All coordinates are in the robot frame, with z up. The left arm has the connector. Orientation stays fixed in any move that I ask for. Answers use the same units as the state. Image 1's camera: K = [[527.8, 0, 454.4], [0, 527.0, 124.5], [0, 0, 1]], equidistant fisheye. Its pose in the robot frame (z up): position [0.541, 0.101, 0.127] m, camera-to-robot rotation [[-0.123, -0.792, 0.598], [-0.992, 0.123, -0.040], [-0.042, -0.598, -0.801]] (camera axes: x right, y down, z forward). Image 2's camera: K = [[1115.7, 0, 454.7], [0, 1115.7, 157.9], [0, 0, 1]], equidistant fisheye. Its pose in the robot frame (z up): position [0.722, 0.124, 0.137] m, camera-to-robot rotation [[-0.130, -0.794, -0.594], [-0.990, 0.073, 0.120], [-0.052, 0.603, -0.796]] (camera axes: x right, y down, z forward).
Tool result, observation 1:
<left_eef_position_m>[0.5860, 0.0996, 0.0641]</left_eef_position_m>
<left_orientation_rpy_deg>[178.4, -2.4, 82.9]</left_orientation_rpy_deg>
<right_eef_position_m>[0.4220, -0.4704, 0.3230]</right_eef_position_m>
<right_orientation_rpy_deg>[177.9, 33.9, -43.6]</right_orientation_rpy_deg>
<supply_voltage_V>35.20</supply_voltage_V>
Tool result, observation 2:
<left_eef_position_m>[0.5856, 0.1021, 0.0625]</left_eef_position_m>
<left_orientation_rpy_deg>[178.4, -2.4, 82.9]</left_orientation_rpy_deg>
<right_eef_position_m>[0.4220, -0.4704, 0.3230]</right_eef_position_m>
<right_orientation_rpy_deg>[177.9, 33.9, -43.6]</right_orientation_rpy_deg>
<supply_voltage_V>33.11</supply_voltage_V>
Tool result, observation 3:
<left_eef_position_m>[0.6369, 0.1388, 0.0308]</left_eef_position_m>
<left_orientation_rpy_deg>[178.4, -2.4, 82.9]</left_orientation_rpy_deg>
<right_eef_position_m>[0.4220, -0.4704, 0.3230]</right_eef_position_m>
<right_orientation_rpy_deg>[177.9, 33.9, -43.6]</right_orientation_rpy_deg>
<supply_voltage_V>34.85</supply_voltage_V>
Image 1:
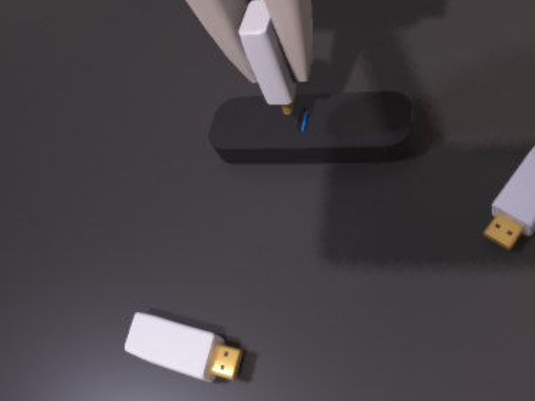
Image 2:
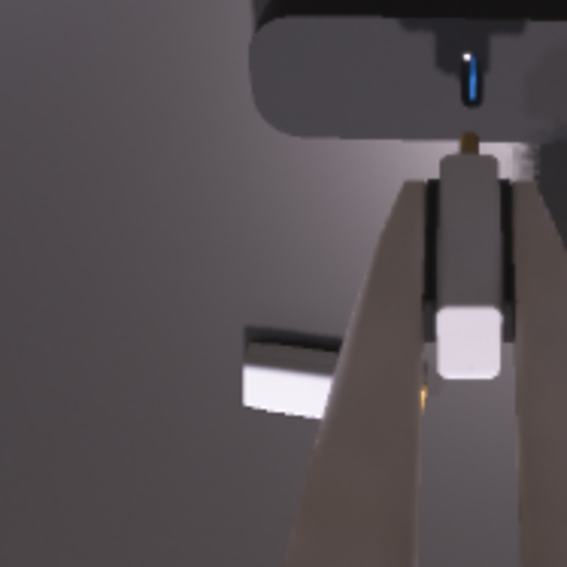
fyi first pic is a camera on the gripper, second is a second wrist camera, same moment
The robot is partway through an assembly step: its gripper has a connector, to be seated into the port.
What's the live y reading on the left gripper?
0.1388
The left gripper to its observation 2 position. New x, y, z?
[0.5856, 0.1021, 0.0625]
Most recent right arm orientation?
[177.9, 33.9, -43.6]
